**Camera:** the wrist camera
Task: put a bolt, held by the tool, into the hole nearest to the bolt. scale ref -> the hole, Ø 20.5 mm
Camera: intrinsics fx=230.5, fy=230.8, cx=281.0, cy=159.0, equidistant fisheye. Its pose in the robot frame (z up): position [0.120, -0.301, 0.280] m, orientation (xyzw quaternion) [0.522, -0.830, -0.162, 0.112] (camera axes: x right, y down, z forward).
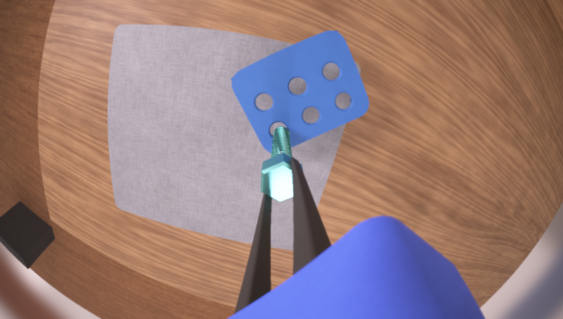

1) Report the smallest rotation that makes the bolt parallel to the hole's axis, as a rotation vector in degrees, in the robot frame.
[2, 2, 0]
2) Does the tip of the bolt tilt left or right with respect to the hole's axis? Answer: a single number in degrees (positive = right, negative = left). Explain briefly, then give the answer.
Tip at (281, 133)
50 mm back along its center line: (281, 150)
If it were straight, that would be at (282, 148)
The difference has a component of 0.9 px left
At about 1.01 px/mm, that's 0.9 / 1.01 = 0.9 mm
Its tail end leans asin(0.9 / 50) = 1° that way, so its tip points right
So: 1
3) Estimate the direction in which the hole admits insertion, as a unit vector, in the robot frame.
[0.00, 0.00, -1.00]
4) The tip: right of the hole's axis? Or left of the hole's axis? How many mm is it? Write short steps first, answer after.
Tip at (281, 133), hole at (278, 130)
Gap along the axis ≈ 2.2 mm
Pushed straight in, it lands at (281, 133)
Its miss has a component of 2.7 px right
Scale that way ≈ 0.83 px/mm
Offset = 2.7 / 0.83 = 3.3 mm
So: 3.3 mm right
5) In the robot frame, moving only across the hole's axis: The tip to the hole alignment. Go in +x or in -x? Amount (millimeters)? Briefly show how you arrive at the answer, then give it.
Move right ≈ -3.3 mm, along [-0.40, -0.92, 0.00]
Move away from the camera ≈ -3.3 mm, along [-0.92, 0.40, 0.00]
x: -3.3 × -0.4 + -3.3 × -0.92 = 4.4 mm
So: 4.4 mm +x
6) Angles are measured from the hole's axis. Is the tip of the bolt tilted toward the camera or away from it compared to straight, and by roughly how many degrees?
Toward the camera, 2°
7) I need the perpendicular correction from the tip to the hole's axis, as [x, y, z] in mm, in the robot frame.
[4.3, 1.7, 0.0]
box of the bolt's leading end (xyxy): [273, 126, 288, 140]
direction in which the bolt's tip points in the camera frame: [0.00, -0.43, 0.90]
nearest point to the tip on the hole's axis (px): (278, 131)
